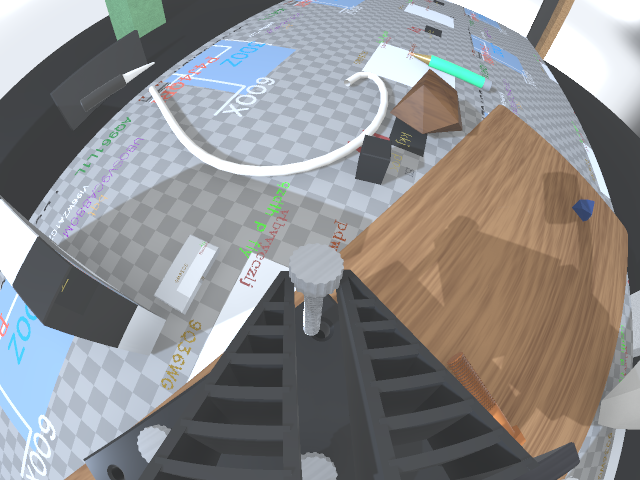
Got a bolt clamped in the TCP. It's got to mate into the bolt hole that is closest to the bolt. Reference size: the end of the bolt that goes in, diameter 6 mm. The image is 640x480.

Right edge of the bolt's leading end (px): [319, 328]
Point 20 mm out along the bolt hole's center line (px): [327, 318]
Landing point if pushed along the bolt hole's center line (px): [310, 329]
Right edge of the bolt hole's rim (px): [330, 329]
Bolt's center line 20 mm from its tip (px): [313, 297]
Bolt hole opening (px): [321, 329]

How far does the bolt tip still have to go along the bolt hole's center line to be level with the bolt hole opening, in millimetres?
Unclear from nearly end-on: roughly 0 to 5 mm. A look from the side would settle it.
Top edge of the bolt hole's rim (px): [321, 320]

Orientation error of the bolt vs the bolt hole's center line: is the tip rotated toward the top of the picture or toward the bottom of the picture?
Down

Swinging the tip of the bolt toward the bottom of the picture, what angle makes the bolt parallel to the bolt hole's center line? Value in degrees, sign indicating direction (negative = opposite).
-19.0

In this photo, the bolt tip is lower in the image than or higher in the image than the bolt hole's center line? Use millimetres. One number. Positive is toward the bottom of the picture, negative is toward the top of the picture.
0.3
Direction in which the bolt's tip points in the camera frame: [-0.06, 0.72, 0.69]
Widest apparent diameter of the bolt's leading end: 16 px
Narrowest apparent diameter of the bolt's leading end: 14 px
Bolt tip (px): [311, 328]
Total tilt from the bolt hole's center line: 19.0 degrees
